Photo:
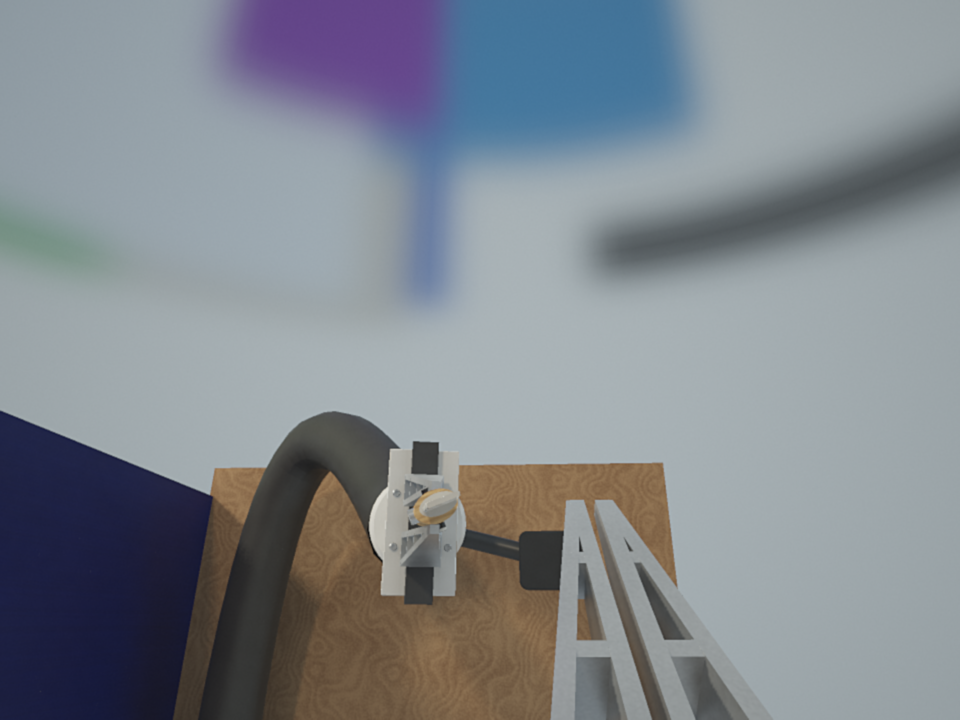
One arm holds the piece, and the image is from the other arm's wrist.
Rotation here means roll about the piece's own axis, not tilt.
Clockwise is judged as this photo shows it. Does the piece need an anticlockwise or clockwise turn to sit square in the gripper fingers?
clockwise
